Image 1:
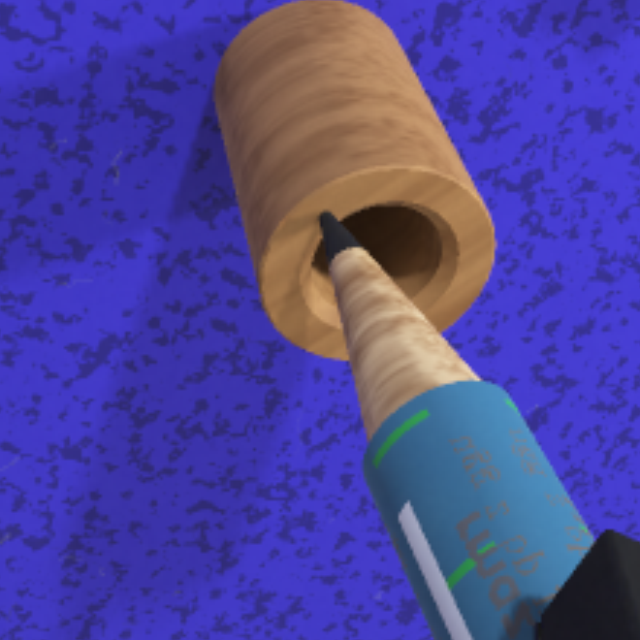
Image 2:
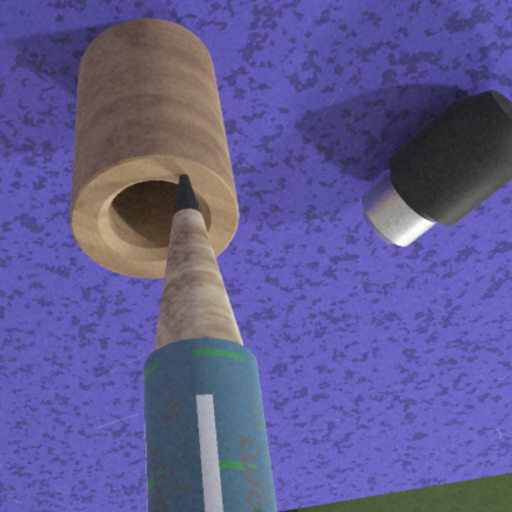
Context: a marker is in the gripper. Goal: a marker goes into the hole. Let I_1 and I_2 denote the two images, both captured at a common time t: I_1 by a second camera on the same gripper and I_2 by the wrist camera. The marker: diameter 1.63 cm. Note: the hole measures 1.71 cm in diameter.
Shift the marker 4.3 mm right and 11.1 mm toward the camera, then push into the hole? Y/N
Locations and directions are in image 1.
No. That move goes the wrong way. Tilt the marker's tail end 6° left and 6° toward the camera, pivoting on its leading end. Move the marker 4.3 mm right and 11.1 mm away from the camera. Then guide it straight in.
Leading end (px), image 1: (325, 216)
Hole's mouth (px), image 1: (380, 268)
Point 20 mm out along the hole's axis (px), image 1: (421, 377)
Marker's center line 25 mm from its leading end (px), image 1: (398, 360)
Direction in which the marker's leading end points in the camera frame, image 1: [-0.41, -0.51, 0.76]
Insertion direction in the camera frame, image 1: [-0.30, -0.47, 0.83]
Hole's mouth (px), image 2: (154, 222)
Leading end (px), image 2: (184, 177)
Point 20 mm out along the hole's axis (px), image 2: (159, 306)
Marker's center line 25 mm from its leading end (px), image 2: (194, 299)
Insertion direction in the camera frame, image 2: [-0.02, -0.63, 0.78]
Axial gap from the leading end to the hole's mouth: 0.3 mm
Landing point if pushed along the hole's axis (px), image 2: (183, 176)
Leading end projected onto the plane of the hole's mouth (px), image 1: (324, 214)

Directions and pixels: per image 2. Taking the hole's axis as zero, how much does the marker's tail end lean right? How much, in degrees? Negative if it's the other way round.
-1
